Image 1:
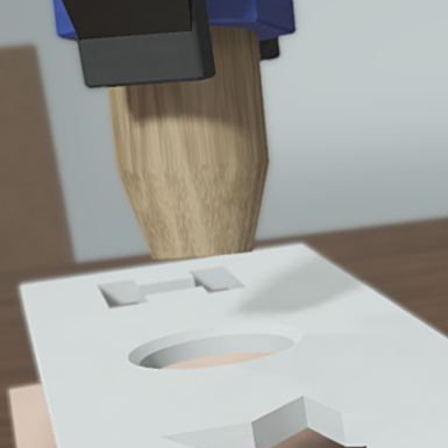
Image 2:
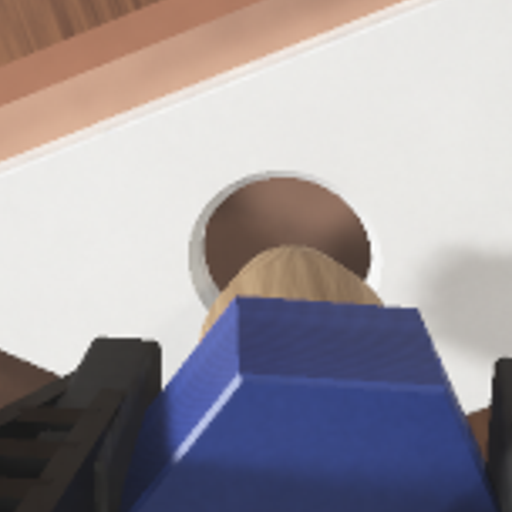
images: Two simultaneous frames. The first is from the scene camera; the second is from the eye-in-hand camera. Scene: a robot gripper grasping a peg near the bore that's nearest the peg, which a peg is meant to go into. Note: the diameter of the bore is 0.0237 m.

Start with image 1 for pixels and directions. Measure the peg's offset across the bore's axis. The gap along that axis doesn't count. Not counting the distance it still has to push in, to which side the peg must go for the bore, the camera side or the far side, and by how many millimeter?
To the camera side, 2.2 mm.

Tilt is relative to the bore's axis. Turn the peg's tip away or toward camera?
away

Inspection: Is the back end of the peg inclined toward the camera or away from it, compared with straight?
The back end is inclined 8° away from the camera.

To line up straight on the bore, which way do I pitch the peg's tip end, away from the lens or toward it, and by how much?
Away from the lens, 8°

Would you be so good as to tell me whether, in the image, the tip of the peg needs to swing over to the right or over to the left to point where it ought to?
It needs to swing 3° over to the right.
